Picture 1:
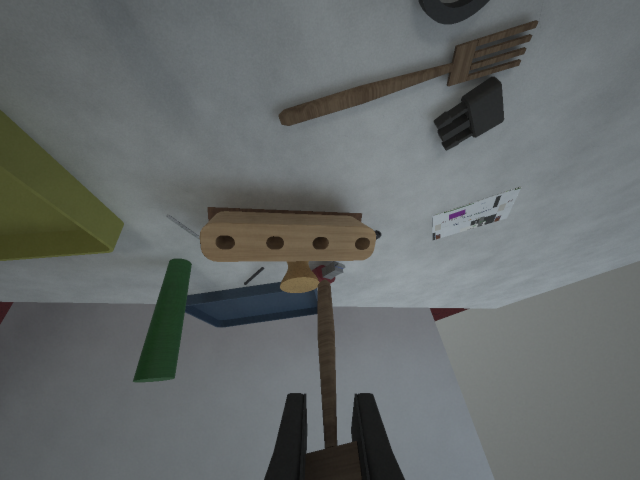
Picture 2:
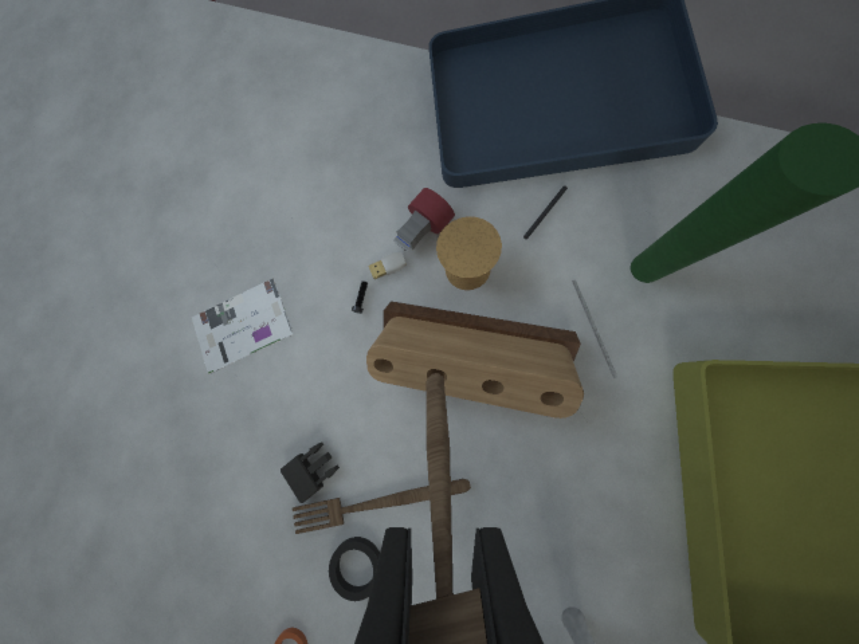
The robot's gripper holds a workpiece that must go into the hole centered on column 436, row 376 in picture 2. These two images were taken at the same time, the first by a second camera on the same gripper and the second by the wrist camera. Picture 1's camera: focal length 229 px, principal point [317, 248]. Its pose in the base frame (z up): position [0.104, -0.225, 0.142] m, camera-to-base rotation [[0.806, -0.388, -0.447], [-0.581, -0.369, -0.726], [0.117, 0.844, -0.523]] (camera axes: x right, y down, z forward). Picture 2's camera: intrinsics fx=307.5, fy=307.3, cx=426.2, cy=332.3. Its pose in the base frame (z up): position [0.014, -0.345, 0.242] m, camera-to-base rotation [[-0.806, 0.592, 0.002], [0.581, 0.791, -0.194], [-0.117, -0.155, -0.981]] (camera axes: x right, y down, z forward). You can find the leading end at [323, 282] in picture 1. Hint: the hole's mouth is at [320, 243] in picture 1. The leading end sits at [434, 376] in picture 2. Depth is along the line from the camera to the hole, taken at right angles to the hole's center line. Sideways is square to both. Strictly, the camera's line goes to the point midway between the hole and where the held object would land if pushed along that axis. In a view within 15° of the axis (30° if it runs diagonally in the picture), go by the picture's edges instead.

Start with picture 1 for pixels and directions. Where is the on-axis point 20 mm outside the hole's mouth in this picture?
[326, 252]
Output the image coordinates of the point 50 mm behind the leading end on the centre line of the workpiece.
[326, 335]
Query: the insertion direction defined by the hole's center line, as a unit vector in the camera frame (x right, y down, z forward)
[-0.21, -0.34, 0.92]
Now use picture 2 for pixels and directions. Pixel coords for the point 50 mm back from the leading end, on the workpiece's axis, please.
[438, 448]
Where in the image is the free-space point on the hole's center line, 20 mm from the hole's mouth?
[430, 396]
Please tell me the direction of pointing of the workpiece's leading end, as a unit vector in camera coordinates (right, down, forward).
[0.00, -0.42, 0.91]
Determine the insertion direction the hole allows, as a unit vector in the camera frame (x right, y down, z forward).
[0.21, -0.48, 0.85]
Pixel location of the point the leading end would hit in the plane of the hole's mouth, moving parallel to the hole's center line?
[443, 350]
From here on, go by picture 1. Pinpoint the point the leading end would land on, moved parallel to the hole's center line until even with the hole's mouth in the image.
[316, 266]
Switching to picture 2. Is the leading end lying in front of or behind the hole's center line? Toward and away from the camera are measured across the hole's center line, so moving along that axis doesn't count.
in front
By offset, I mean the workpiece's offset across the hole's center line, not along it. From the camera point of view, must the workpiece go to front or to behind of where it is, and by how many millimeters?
To behind, 20.5 mm
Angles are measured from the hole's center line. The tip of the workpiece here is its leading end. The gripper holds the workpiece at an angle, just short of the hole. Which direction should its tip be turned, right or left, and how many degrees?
Right, 11 degrees
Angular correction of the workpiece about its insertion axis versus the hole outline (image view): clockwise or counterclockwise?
clockwise
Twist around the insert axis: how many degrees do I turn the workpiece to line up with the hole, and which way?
30°, clockwise
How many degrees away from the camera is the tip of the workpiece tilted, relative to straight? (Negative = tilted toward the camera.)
7°
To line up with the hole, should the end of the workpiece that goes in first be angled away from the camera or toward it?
toward
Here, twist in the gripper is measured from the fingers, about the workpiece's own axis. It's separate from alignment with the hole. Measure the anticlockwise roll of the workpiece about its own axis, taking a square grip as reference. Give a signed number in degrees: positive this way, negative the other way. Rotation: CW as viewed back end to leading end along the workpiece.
25
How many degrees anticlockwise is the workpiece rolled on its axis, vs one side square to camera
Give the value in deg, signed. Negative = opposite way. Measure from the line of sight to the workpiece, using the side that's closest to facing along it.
22
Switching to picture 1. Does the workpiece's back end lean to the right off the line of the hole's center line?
no
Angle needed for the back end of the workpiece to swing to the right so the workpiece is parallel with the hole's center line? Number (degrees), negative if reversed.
13
